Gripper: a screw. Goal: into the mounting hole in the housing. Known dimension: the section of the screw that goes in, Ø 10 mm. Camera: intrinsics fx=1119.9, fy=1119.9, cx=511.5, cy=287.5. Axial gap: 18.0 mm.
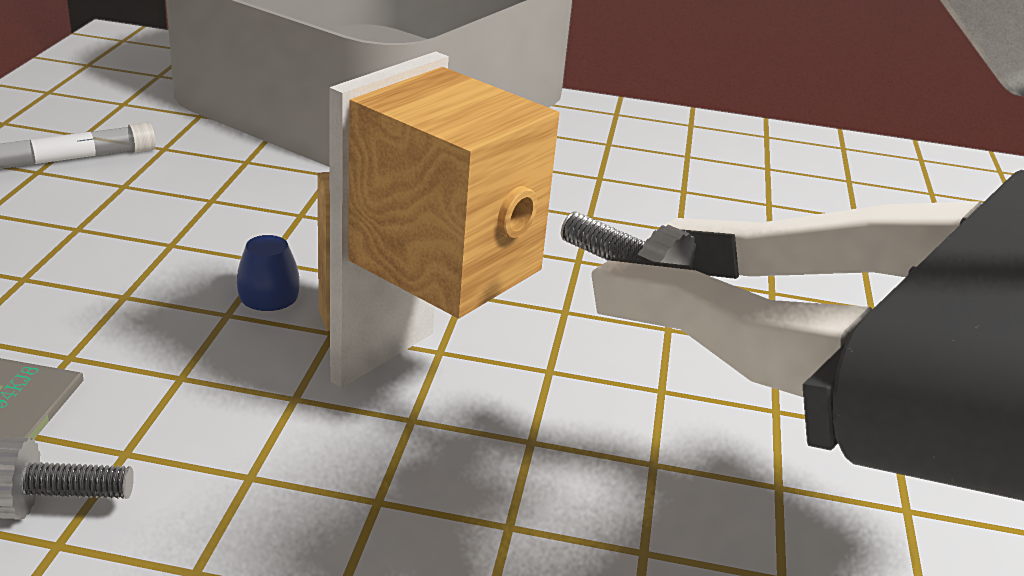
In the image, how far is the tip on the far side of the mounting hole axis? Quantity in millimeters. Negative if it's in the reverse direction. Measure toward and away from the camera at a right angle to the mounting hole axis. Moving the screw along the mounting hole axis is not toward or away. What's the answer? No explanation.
-1.8
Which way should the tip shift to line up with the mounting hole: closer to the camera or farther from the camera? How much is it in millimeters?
1.8 mm farther
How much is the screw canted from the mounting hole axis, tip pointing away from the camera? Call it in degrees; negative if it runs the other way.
0
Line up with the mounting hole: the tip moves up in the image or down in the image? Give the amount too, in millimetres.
2.8 mm down
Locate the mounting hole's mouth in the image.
[521, 214]
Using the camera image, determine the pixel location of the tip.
[569, 225]
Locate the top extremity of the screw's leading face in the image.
[576, 211]
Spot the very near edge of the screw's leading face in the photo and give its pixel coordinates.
[562, 222]
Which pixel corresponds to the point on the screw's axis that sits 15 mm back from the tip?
[610, 244]
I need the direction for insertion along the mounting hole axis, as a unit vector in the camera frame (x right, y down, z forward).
[-0.78, -0.39, 0.49]
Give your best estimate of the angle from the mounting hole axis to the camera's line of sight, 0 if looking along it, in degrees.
59
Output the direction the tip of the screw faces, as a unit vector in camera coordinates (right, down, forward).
[-0.78, -0.39, 0.49]
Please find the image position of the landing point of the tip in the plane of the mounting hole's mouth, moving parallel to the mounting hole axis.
[522, 204]
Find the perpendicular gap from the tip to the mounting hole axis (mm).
3.3
